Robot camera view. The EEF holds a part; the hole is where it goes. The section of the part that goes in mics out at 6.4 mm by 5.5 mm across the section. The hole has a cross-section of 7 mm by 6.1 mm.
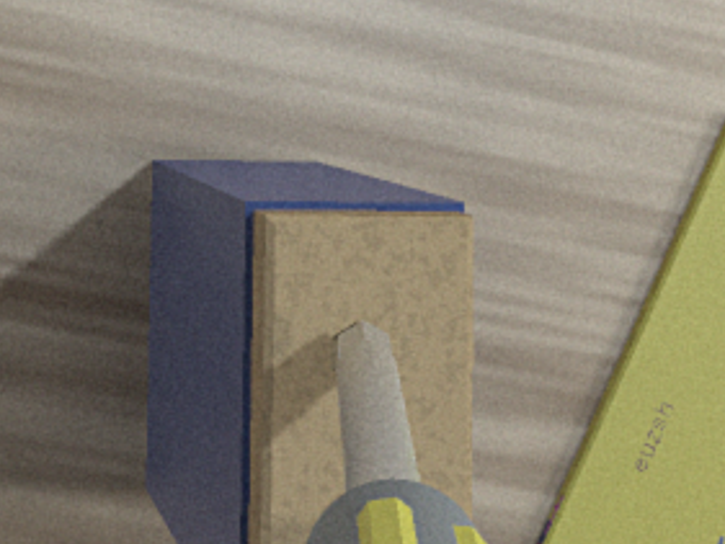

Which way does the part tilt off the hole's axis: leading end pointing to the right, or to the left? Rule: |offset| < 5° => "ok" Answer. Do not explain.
Right
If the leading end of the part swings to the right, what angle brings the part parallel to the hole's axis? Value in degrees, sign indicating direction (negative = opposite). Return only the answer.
-11
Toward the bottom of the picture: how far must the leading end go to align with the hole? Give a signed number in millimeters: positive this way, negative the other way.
1.6
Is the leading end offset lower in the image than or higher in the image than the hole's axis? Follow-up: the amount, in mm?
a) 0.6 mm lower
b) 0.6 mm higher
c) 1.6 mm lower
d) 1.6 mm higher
d
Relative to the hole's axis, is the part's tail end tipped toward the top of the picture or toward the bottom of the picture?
Down
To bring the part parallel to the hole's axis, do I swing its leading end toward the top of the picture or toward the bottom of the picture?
Down
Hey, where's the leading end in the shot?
(363, 348)
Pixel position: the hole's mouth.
(357, 352)
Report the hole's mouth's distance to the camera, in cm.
24.2 cm
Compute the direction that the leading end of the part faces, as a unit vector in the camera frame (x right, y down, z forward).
[0.02, 0.00, 1.00]
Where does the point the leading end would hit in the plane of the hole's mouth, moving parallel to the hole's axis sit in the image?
(348, 338)
